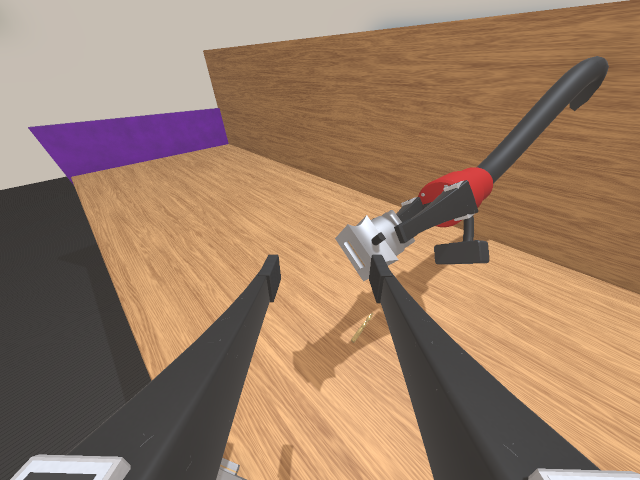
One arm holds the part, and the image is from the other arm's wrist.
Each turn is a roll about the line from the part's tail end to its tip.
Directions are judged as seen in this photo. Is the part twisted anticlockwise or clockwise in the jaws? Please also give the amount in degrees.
19 degrees anticlockwise

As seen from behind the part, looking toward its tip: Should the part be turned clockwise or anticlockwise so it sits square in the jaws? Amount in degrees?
19 degrees anticlockwise
